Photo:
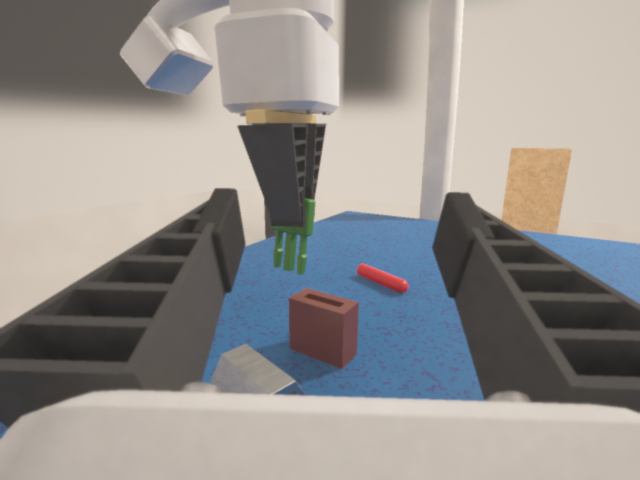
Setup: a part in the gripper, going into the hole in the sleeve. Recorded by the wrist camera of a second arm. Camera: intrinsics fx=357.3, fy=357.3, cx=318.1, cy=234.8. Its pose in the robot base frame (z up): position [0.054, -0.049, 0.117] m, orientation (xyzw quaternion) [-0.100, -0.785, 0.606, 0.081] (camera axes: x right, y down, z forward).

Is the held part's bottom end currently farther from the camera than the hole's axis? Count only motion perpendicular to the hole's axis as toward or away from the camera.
Yes
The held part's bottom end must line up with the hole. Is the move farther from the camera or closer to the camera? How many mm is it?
23.5 mm closer
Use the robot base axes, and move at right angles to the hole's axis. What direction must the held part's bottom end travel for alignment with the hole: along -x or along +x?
-x
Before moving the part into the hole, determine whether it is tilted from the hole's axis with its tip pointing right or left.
Left
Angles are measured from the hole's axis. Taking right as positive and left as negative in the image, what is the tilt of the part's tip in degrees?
-5.0°
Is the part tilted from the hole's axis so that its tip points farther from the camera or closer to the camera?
Closer
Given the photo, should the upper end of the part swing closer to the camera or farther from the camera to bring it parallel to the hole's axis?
Closer
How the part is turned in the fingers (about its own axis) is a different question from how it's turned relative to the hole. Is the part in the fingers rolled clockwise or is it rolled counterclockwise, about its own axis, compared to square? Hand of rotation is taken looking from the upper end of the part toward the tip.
Clockwise
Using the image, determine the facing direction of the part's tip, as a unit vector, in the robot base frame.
[0.10, 0.05, -0.99]
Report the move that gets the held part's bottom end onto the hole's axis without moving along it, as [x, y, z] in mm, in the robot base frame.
[-14.4, 27.3, 0.0]
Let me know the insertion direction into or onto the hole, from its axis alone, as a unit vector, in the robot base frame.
[0.00, 0.00, -1.00]
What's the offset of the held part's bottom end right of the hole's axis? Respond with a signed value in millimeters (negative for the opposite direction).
-20.0
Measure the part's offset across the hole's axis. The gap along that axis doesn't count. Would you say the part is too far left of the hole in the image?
Yes
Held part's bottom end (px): (288, 270)
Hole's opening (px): (323, 299)
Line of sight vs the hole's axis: 65.1°
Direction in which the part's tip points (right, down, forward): [-0.09, 0.98, 0.18]
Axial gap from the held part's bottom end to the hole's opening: 8.9 mm
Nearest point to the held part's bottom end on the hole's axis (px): (323, 284)
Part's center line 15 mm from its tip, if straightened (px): (288, 246)
